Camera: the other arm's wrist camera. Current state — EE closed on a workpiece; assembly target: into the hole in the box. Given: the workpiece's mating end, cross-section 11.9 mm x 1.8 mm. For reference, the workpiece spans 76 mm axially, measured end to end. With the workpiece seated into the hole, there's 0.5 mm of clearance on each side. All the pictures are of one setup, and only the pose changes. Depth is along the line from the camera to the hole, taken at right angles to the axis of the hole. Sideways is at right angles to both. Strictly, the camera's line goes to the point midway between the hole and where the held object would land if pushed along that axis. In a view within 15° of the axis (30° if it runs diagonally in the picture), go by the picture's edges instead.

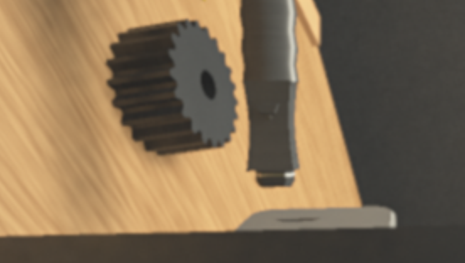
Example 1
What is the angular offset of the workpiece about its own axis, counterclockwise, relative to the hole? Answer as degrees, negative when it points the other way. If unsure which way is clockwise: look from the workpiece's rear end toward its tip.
1.7
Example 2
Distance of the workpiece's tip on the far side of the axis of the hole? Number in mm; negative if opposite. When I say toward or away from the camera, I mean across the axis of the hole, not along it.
10.7
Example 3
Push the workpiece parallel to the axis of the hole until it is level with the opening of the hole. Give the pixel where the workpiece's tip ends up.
x=276, y=211

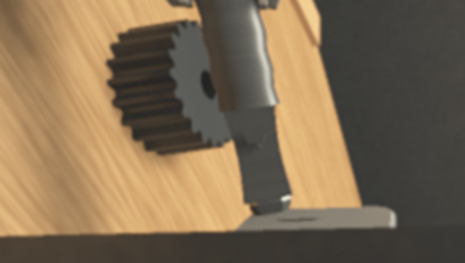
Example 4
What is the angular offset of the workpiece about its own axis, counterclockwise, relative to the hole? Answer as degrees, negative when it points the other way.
15.7
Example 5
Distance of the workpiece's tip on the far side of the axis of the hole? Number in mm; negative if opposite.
6.4
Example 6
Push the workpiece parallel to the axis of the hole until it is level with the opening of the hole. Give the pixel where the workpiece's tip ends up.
x=272, y=215

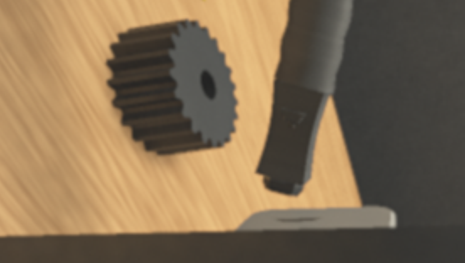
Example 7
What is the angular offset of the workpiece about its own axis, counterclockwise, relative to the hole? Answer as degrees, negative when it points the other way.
-1.6
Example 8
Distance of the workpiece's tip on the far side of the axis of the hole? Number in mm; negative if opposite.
1.9
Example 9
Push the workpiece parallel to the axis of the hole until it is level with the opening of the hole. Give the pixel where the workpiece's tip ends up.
x=282, y=219

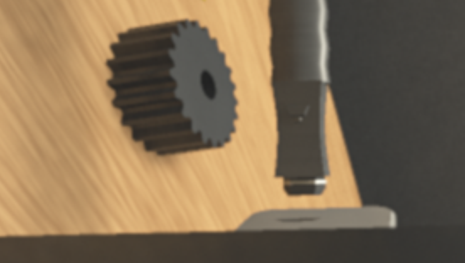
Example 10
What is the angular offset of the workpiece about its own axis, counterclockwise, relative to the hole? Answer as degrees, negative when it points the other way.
0.0
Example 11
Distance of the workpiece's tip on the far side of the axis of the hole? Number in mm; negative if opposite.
-2.4
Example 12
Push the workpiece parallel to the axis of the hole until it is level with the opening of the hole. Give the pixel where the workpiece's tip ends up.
x=305, y=221

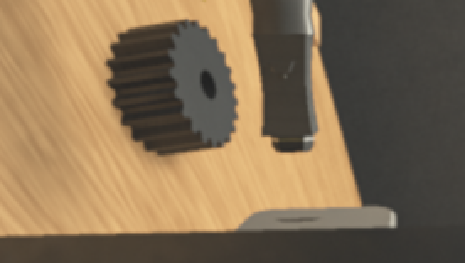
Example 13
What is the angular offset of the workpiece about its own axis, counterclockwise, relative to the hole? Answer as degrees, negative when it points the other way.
0.0
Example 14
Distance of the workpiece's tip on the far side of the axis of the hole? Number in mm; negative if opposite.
0.0
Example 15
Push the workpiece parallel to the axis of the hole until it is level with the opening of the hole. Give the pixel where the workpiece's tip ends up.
x=297, y=219

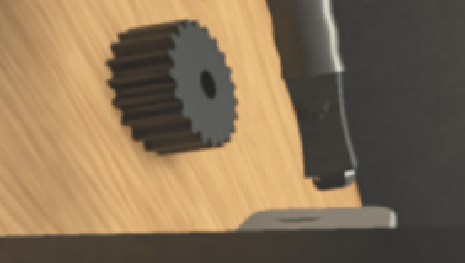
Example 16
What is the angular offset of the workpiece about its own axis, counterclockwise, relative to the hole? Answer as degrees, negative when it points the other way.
3.0
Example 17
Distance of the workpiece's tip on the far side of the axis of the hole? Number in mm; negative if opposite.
-4.5
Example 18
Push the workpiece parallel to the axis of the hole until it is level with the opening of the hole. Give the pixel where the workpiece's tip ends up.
x=336, y=221

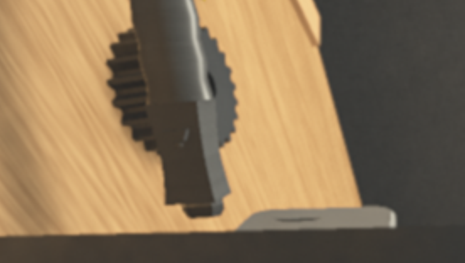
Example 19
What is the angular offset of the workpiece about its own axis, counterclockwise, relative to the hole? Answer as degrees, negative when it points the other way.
-4.5
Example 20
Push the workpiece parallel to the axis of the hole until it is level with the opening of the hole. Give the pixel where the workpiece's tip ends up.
x=204, y=229

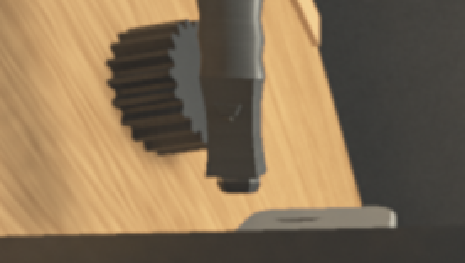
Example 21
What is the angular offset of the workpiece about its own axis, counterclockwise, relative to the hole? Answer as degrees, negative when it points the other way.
1.3
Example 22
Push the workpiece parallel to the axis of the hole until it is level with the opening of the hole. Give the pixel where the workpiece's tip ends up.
x=241, y=224
